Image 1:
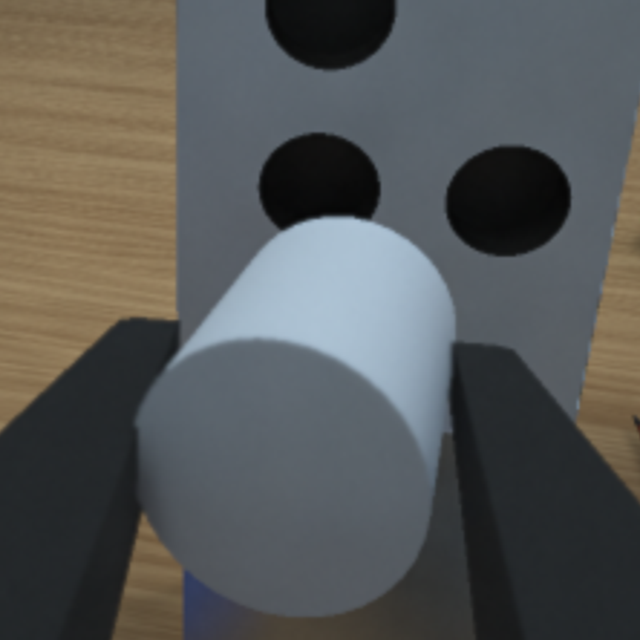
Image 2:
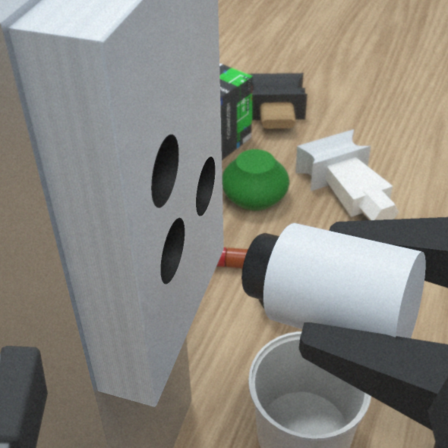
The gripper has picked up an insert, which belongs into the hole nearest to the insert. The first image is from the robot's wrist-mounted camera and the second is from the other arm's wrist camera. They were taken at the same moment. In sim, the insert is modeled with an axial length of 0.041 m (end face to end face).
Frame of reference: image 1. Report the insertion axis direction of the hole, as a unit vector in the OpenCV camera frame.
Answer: [0.09, -0.37, 0.92]
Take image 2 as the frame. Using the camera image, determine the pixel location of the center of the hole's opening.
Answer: x=173, y=250
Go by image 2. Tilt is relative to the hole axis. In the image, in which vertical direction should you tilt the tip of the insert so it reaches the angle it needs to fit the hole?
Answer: Down
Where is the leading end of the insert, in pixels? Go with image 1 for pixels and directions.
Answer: x=355, y=295
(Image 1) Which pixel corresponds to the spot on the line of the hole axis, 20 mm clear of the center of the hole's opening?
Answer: x=314, y=256
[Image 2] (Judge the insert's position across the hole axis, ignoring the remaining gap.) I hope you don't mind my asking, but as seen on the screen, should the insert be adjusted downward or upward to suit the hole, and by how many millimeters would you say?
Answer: Downward, 1.2 mm
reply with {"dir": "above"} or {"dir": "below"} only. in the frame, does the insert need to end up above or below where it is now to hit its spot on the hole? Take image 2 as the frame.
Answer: {"dir": "below"}
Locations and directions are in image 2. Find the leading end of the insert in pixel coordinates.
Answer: x=256, y=264
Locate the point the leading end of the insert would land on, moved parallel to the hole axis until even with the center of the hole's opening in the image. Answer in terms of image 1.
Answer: x=355, y=219
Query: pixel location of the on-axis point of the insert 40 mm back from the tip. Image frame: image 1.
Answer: x=278, y=473
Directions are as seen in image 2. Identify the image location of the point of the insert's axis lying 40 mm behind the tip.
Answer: x=405, y=303
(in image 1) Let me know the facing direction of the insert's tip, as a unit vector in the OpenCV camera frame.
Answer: [0.26, -0.22, 0.94]
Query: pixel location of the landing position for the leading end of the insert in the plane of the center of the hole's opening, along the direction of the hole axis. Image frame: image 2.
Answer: x=181, y=247
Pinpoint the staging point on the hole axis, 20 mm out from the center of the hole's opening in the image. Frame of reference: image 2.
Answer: x=246, y=266
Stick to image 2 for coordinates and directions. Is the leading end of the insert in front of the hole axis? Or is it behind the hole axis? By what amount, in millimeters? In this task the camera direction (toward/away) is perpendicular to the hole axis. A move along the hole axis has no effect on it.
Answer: behind, 7.0 mm
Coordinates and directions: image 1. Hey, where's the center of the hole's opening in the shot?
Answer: x=319, y=189
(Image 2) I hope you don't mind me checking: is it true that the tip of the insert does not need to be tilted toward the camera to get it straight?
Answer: No
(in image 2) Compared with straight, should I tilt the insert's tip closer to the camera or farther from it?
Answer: Closer to the camera.
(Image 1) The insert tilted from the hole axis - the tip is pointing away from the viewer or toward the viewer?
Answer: away
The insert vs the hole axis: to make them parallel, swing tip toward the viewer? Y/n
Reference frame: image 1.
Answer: yes
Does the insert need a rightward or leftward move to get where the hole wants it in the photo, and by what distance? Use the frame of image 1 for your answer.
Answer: Leftward, 5.4 mm
